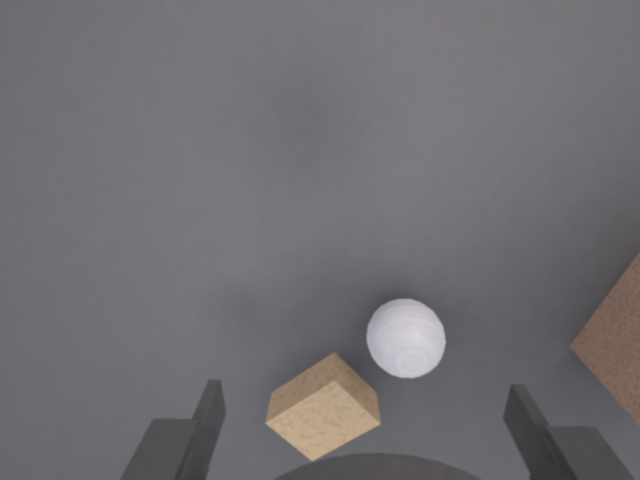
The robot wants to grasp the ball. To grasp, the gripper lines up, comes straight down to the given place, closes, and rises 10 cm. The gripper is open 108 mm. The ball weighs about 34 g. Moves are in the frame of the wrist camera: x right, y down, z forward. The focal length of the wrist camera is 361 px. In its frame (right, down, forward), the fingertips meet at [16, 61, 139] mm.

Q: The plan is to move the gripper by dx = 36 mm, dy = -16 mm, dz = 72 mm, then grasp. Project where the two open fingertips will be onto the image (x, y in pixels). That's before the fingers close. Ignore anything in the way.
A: [316, 315] and [503, 316]

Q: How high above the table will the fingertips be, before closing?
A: 33 mm

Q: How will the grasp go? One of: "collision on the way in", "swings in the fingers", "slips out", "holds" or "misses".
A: slips out

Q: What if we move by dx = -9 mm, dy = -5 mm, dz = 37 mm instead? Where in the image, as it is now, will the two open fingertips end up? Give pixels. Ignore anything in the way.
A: [226, 354] and [448, 356]

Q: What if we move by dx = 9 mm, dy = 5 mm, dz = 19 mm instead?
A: [256, 388] and [504, 392]
